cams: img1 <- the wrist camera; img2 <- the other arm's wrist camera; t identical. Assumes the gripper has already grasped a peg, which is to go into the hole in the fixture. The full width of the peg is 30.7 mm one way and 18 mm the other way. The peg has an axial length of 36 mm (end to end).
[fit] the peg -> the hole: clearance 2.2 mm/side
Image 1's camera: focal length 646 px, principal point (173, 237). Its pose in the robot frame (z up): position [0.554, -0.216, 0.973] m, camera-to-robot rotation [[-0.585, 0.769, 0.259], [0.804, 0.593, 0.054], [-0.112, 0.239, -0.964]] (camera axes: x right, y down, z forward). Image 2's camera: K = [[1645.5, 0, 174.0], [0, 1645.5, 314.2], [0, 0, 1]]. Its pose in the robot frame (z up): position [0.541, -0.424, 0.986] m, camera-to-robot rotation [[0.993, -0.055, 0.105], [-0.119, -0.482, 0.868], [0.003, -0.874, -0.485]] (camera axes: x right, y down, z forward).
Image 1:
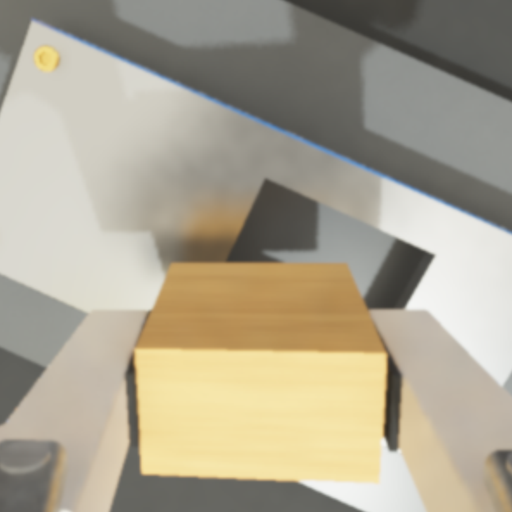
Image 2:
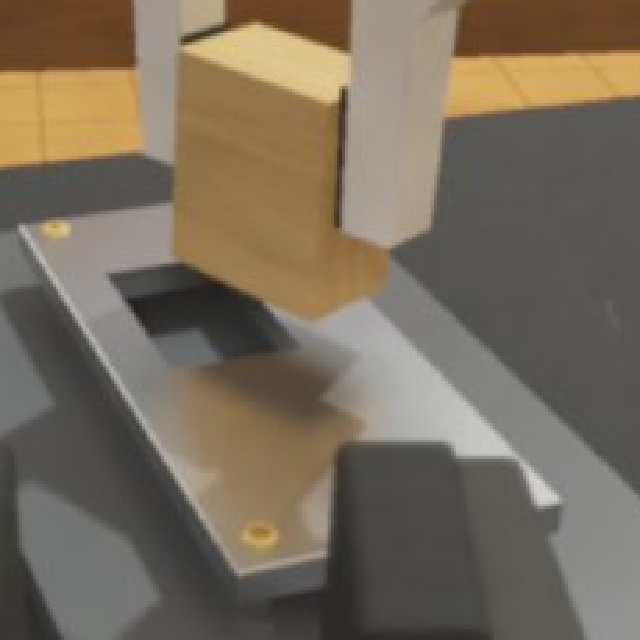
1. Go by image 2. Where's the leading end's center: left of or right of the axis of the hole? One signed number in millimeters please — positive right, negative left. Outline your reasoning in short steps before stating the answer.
Leading end at (276, 271), hole at (199, 308)
Gap along the axis ≈ 10.0 mm
Pushed straight in, it lands at (274, 325)
Its miss has a component of 75.5 px right
Scale that way ≈ 5.97 px/mm
Offset = 75.5 / 5.97 = 12.6 mm
So: 12.6

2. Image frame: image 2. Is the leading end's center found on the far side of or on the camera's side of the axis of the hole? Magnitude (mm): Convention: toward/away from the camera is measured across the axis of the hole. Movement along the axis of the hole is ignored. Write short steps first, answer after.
Image 2: leading end at (276, 271), hole at (199, 308)
Image 1: leading end at (257, 310), hole at (323, 268)
Let g be the gap along the axis, d the offset away from image 2's camera, and s the offset to the right in image 2
s ≈ 12.7 mm
In image 2 it looks 6.2 mm out along the axis: 0.88 g + 0.48 d - 0.01 s = 6.2
In image 1 it looks 3.0 mm out along the axis: 0.3 g + 0.89 d + 0.35 s = 3.0
Solving: g = 9.9 mm, d = -5.0 mm
So: 5.0 mm to the camera's side

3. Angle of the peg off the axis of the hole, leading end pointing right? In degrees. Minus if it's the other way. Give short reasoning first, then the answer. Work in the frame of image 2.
Leading end at (276, 271)
30 mm back along its center line: (287, 99)
If it were straight, that would be at (282, 99)
The difference has a component of 5.0 px right
At about 6.48 px/mm, that's 5.0 / 6.48 = 0.8 mm
Its tail end leans asin(0.8 / 30) = 2° that way, so its leading end points left
So: -2

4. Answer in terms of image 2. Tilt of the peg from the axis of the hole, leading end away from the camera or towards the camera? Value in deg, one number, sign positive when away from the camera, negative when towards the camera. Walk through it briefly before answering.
If it were straight, the peg would be seen about 63° from end-on
It's seen about 63° from end-on
Its tail end leans 63 - 63 = 0°
So: 0

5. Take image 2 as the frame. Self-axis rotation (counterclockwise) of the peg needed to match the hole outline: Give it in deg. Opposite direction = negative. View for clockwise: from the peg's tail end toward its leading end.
-25
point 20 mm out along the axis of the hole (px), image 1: (337, 303)
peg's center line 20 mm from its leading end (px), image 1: (257, 359)
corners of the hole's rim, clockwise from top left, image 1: (265, 177), (436, 254), (379, 354), (216, 281)
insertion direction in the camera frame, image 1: [0.11, -0.24, 0.96]
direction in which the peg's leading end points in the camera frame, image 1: [0.12, -0.26, 0.96]
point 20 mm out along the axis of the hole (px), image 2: (200, 201)
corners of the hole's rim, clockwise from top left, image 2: (105, 273), (223, 254), (301, 347), (171, 370)
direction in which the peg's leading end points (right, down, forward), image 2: [-0.03, 0.88, 0.48]
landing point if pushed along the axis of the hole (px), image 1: (257, 292)

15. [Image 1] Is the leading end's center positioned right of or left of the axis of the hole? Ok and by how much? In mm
13.4 mm left

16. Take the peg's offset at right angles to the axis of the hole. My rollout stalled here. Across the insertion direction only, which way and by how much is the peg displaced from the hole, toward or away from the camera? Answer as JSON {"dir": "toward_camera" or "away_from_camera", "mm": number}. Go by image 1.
{"dir": "away_from_camera", "mm": 2.4}

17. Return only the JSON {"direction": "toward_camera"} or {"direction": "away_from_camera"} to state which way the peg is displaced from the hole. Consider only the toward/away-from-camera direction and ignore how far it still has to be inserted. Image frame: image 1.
{"direction": "away_from_camera"}
